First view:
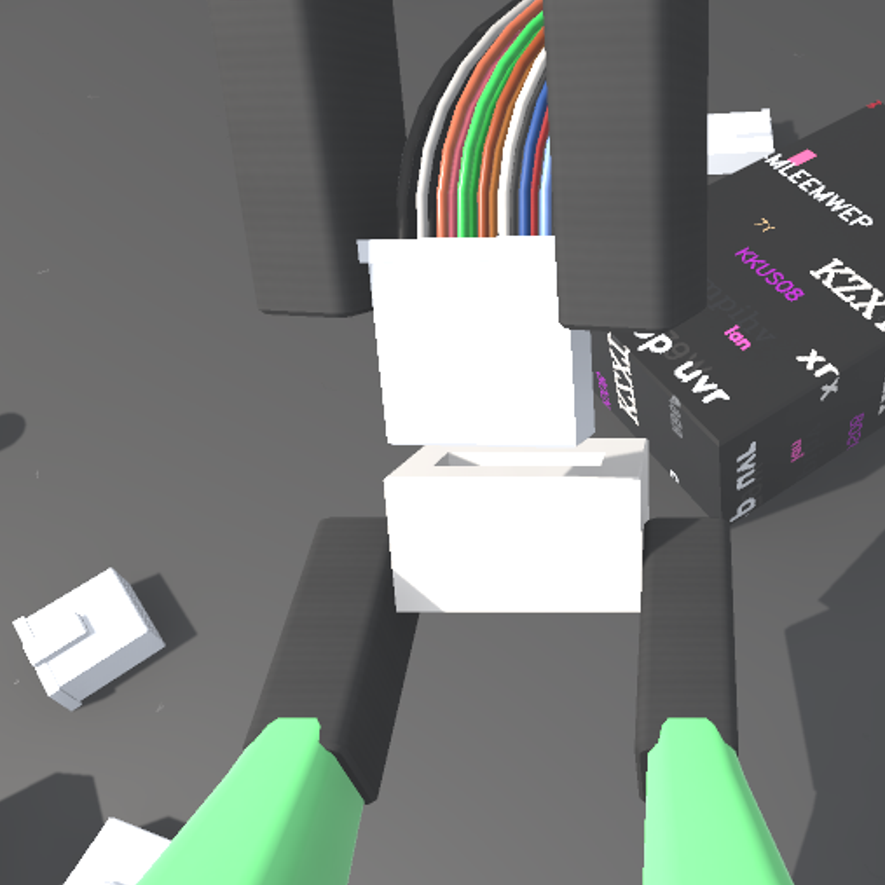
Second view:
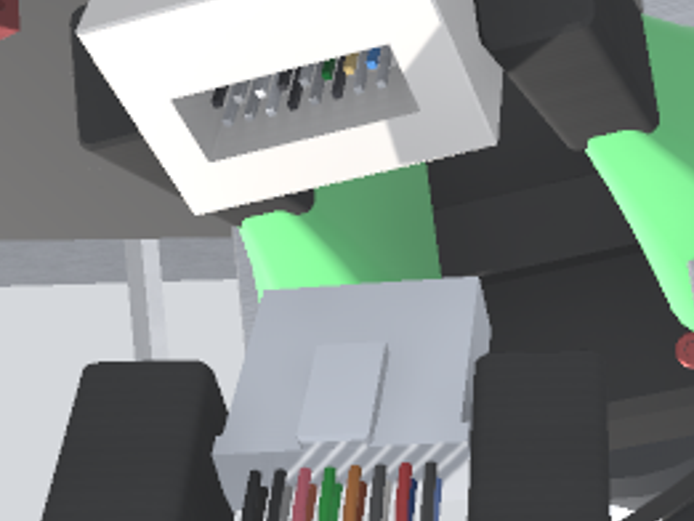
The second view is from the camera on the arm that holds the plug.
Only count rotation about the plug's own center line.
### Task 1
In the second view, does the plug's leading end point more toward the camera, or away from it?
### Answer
Away

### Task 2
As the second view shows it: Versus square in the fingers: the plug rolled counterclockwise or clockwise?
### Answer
Counterclockwise

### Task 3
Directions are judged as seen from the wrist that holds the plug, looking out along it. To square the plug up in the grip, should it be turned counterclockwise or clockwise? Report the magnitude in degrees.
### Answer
Clockwise, 5°
